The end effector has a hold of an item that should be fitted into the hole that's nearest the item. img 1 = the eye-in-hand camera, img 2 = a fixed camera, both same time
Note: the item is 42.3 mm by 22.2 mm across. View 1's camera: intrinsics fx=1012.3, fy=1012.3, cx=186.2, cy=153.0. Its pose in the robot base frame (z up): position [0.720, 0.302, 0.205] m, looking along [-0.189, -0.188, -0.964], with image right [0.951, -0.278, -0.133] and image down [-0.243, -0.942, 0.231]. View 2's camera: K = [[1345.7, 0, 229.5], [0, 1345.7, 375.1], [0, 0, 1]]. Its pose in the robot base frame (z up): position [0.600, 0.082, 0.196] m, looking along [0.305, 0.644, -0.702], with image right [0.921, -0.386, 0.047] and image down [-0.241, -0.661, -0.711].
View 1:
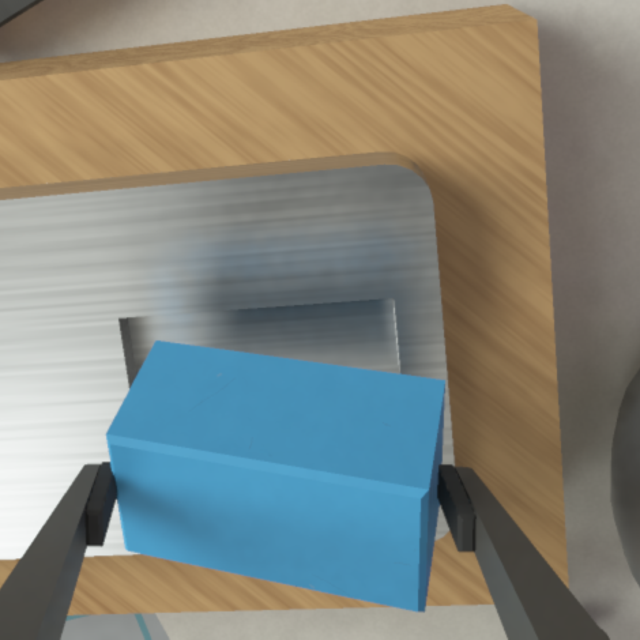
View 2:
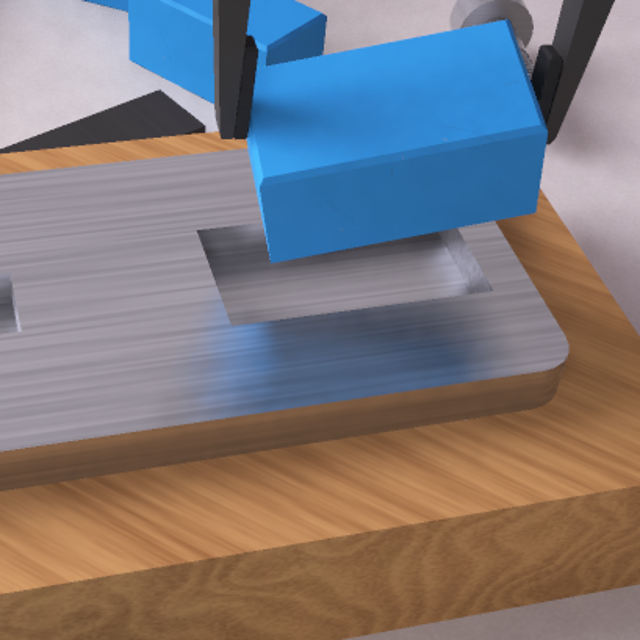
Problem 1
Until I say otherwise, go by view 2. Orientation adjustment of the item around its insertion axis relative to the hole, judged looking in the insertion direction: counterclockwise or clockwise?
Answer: counterclockwise

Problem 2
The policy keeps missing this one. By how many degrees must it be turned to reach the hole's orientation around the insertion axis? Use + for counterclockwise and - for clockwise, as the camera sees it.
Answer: 6°

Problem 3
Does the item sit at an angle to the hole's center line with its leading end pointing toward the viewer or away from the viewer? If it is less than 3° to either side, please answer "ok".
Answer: Away

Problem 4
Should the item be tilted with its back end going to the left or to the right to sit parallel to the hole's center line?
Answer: Right

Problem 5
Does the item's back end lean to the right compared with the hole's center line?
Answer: No

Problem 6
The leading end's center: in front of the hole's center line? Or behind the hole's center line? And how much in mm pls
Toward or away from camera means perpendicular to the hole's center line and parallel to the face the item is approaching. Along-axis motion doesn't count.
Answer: Behind, 3.2 mm

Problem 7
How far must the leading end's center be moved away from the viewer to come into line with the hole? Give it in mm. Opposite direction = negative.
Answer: -3.2
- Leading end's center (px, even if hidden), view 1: (298, 413)
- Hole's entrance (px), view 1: (261, 378)
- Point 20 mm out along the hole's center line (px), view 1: (253, 440)
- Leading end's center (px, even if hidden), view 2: (388, 185)
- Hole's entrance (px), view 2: (342, 260)
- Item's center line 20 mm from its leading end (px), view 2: (387, 105)
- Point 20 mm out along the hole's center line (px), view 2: (356, 162)
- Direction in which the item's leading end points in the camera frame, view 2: [0.11, 0.48, 0.87]
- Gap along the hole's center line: 14.1 mm
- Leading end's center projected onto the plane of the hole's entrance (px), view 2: (377, 253)
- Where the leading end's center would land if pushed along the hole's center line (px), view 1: (300, 372)

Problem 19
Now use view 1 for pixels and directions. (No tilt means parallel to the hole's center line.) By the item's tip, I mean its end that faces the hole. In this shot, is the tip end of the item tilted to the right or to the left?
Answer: It's tilted to the right.

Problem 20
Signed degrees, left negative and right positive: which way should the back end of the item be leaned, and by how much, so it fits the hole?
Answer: +10°
